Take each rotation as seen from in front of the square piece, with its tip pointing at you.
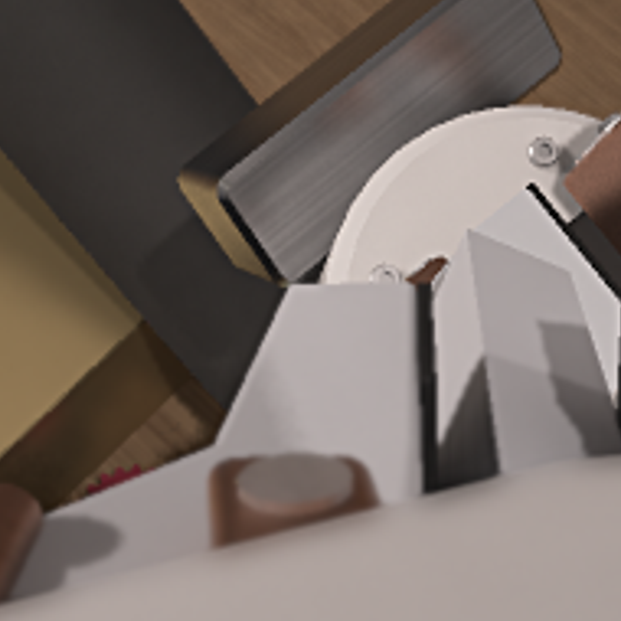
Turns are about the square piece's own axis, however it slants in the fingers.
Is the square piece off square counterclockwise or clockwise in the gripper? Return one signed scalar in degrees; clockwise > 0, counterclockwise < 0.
-24

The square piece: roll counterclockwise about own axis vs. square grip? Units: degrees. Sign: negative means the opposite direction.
24
